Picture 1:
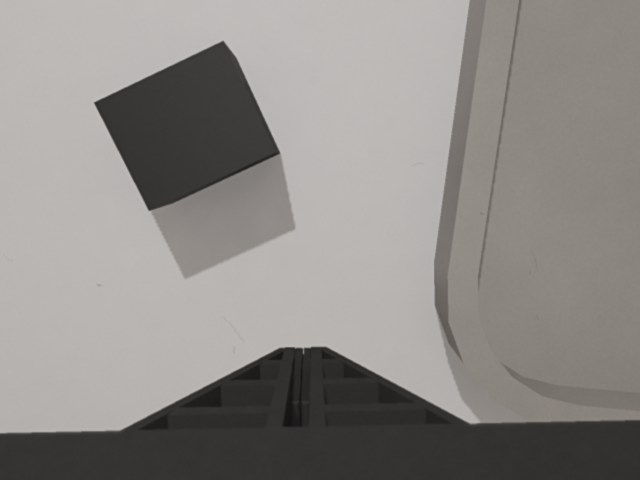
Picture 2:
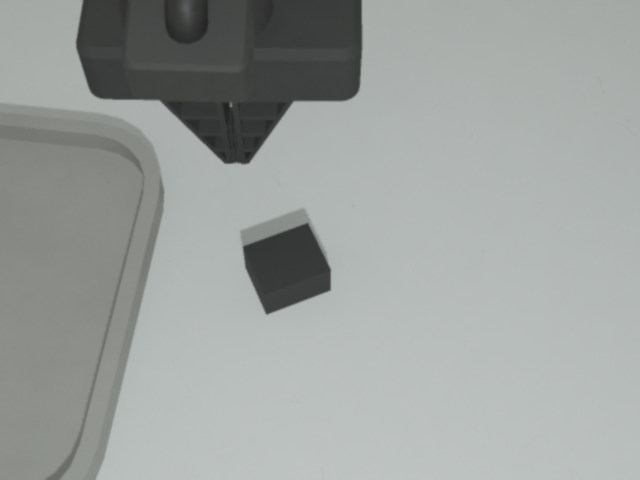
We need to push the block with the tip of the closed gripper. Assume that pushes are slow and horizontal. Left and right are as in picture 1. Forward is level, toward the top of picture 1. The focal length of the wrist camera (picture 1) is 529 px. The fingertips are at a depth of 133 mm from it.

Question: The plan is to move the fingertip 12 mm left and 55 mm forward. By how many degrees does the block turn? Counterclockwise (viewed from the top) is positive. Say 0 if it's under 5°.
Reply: 23
